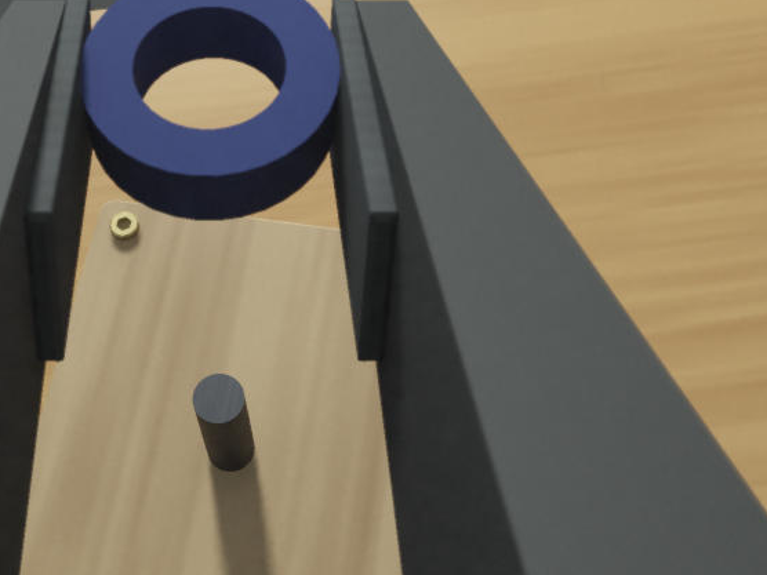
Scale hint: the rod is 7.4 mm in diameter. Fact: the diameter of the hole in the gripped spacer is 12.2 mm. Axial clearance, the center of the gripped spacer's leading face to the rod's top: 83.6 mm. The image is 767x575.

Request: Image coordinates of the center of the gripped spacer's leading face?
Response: (212, 116)
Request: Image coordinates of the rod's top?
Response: (218, 398)
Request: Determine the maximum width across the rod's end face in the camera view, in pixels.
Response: 52 px
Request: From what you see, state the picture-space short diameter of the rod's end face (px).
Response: 49 px
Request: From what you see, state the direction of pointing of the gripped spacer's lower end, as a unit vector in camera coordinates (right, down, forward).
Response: [0.03, 0.58, 0.82]
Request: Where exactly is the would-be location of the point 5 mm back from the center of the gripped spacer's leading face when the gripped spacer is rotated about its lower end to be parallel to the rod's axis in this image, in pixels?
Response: (205, 81)
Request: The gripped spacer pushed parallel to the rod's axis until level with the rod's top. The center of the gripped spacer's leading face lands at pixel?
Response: (272, 459)
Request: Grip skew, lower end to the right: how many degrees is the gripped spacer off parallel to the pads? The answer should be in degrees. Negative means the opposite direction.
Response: 2
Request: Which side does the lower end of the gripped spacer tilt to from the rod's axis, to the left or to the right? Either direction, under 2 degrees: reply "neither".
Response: Left
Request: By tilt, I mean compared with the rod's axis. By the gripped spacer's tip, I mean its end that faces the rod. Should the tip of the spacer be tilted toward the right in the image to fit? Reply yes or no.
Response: yes
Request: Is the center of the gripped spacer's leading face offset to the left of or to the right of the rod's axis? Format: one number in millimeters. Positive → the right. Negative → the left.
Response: 5.6
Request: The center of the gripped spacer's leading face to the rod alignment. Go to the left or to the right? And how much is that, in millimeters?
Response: Left, 5.6 mm
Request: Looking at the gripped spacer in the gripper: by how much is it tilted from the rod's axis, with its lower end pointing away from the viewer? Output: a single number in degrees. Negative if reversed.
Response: 0
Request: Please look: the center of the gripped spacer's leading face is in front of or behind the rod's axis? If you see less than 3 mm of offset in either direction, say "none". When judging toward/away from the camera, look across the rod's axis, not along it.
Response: In front
